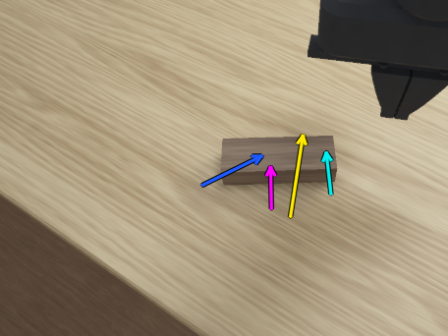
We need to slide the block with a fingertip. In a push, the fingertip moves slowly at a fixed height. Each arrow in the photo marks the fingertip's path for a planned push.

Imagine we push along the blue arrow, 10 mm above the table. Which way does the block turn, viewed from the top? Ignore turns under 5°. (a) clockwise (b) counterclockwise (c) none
a

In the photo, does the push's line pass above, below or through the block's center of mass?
Above it

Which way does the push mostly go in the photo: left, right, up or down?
right

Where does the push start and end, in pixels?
From (202, 185) to (261, 156)
